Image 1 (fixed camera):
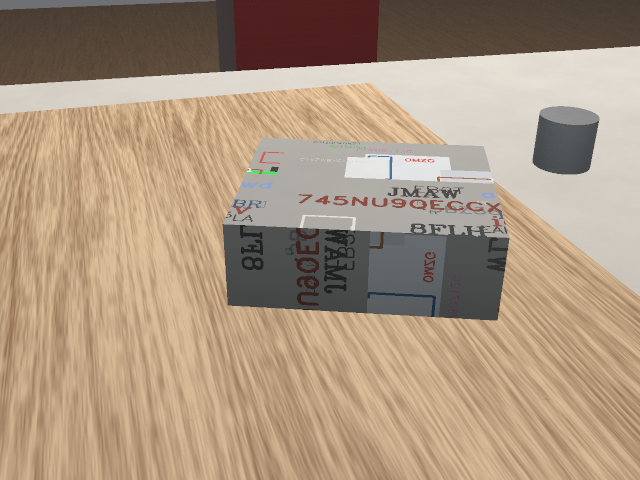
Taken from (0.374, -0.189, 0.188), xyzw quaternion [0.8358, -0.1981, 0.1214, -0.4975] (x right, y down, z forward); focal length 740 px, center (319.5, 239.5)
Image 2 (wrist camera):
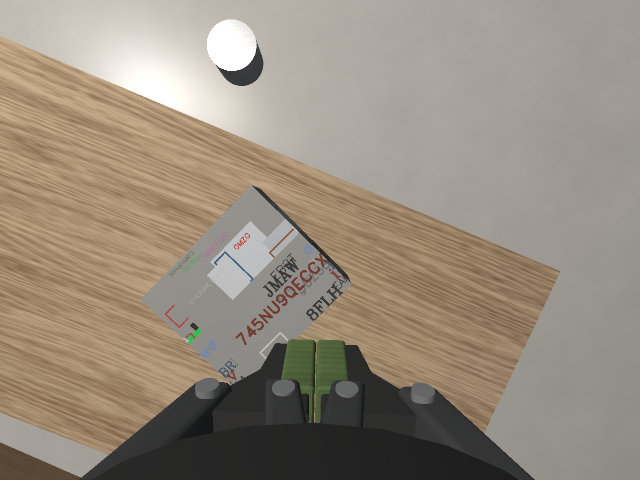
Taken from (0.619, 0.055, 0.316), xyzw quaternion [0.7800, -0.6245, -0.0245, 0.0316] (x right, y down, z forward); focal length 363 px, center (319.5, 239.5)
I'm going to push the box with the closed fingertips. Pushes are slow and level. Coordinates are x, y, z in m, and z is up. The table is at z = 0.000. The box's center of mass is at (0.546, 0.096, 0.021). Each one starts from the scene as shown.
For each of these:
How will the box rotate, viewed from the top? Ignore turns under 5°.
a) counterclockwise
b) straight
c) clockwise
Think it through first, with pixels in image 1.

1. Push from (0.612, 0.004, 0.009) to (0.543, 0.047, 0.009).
Center of mass: (366, 219)
Path: (596, 296) to (414, 286)
Looking along the push, its line passes 0.043 m left of the center of mass.
Pushing on the left turns it clockwise.
Answer: c

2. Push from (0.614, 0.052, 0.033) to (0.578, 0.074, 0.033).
Center of mass: (366, 219)
Path: (535, 205) to (446, 201)
Looking along the push, its line passes 0.002 m left of the center of mass.
That leaves almost no lever to turn it.
Answer: b
